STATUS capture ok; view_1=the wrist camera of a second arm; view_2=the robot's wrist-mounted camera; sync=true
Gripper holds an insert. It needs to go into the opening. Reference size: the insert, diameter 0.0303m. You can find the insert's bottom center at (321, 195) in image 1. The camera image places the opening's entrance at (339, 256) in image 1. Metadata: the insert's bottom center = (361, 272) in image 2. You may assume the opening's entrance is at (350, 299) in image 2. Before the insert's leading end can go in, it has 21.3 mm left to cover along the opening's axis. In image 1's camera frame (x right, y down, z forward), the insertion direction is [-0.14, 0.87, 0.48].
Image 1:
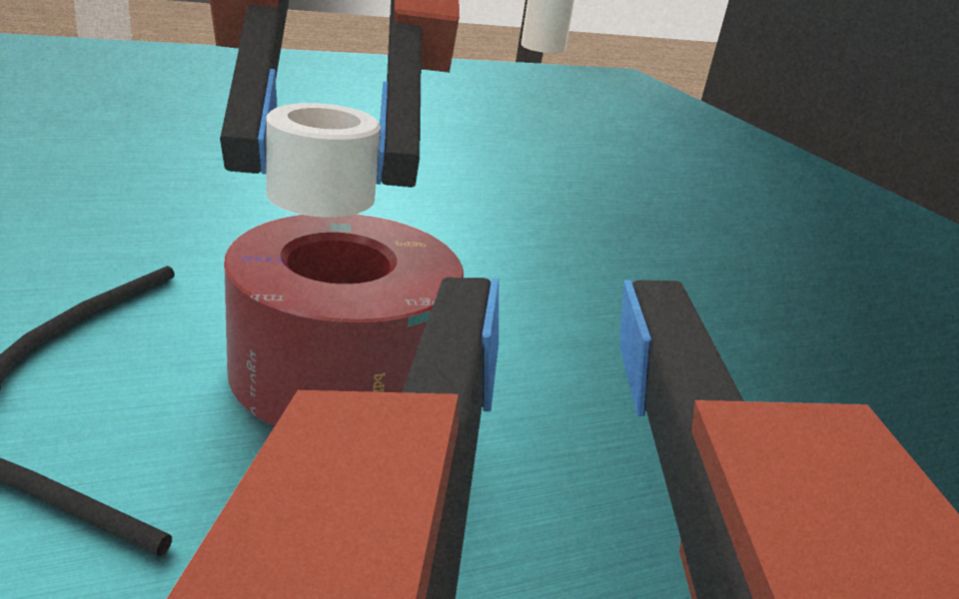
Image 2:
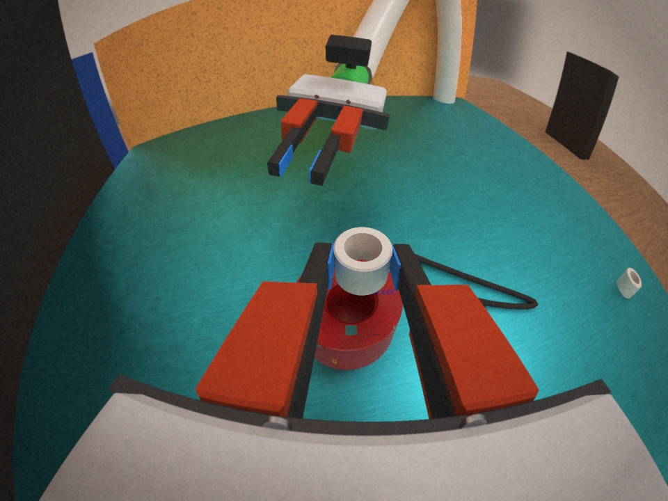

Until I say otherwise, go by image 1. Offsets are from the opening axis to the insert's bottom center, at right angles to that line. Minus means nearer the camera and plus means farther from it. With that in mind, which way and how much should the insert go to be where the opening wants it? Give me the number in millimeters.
+5 mm
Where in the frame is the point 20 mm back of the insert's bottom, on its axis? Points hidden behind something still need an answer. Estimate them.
(324, 126)
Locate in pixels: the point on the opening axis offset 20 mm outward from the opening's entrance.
(342, 195)
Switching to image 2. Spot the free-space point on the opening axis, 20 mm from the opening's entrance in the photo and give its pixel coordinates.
(351, 281)
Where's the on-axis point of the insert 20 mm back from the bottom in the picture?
(362, 249)
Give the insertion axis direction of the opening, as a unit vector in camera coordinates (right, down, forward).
[0.04, 0.66, 0.75]
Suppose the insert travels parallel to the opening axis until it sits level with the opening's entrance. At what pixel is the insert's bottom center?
(360, 292)
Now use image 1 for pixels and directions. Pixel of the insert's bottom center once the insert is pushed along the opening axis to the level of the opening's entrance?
(318, 262)
